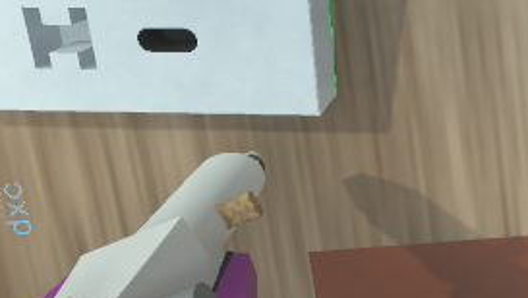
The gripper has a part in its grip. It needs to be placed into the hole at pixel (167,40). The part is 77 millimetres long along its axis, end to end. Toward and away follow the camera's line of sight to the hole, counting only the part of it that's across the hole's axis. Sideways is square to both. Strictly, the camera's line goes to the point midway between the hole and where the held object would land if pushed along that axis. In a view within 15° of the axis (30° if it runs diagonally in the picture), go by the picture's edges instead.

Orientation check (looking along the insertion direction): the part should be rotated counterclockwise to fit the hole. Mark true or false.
False
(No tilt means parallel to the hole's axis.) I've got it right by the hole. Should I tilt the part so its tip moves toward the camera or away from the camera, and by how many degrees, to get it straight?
Tip toward the camera, 2°
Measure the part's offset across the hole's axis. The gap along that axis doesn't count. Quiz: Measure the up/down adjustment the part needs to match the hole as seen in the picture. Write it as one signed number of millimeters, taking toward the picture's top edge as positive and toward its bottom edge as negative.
+30.9 mm
